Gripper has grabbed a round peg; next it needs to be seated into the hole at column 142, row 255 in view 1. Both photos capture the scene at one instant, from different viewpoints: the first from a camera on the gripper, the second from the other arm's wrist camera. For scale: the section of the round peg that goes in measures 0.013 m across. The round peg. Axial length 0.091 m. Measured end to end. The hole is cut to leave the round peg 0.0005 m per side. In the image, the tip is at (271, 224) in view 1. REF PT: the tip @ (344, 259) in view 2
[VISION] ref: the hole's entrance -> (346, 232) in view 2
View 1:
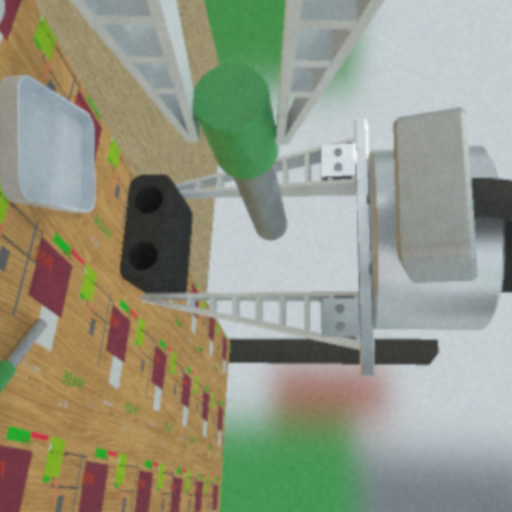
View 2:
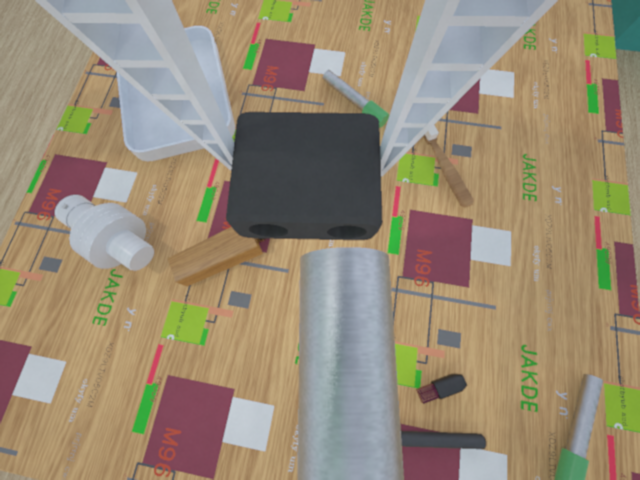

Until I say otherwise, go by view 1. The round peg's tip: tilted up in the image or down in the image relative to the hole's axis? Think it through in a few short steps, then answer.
Tip at (271, 224)
50 mm back along its center line: (254, 172)
If it were straight, that would be at (255, 167)
The difference has a component of 4.3 px down in the image
At about 3.01 px/mm, that's 4.3 / 3.01 = 1.4 mm
Its back end leans asin(1.4 / 50) = 2° that way, so its tip points up in the image
=> up
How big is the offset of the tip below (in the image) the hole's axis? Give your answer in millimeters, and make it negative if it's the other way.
-2.9
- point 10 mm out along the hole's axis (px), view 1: (135, 249)
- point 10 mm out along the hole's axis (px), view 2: (346, 260)
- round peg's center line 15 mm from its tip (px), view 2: (346, 367)
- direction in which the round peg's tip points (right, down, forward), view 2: [0.00, -0.96, 0.27]
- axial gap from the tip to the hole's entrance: 24.8 mm
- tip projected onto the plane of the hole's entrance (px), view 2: (344, 117)
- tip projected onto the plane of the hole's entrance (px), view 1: (276, 244)
